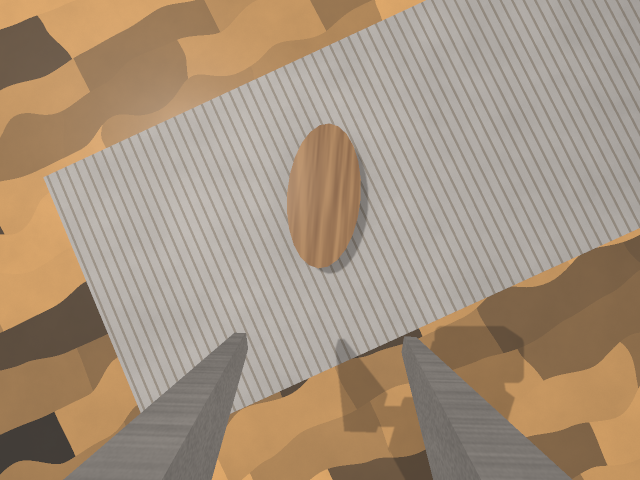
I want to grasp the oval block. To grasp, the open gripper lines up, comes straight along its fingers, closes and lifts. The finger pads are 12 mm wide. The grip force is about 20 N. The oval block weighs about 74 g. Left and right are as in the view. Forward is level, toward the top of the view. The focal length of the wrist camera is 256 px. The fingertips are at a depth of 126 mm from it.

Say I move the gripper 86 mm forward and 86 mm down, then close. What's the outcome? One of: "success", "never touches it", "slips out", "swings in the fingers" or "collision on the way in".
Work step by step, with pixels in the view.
Open fingertips: (278, 200) and (370, 201)
Their height above the table: 27 mm
Way in: clear.
Between the pads: nothing. They close 5 mm short of it.
Answer: never touches it
